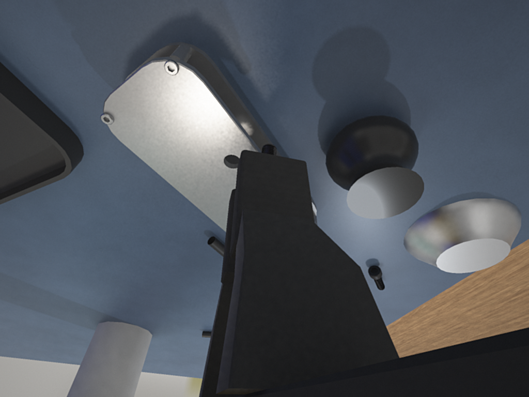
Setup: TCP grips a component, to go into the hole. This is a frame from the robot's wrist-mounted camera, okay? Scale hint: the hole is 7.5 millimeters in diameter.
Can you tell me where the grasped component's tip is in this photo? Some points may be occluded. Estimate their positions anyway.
[269, 149]
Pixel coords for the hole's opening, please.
[232, 161]
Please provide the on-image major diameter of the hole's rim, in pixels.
18
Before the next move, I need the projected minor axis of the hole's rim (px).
14
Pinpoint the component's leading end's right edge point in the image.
[276, 150]
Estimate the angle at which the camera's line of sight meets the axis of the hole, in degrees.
39
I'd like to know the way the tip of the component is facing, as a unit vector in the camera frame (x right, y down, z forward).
[0.09, -0.76, 0.64]
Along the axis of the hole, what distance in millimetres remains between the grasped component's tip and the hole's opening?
2.2 mm
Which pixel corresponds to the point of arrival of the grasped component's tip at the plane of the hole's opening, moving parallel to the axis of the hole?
[269, 146]
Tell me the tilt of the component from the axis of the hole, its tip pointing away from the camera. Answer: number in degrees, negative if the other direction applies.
-5
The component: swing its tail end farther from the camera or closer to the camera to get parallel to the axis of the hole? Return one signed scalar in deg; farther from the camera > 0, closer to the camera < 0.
-5
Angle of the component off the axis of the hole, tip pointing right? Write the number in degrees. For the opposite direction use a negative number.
+2
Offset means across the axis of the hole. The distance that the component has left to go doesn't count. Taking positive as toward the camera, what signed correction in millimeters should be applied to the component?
-10.9 mm
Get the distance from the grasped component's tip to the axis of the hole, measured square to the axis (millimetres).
18.0
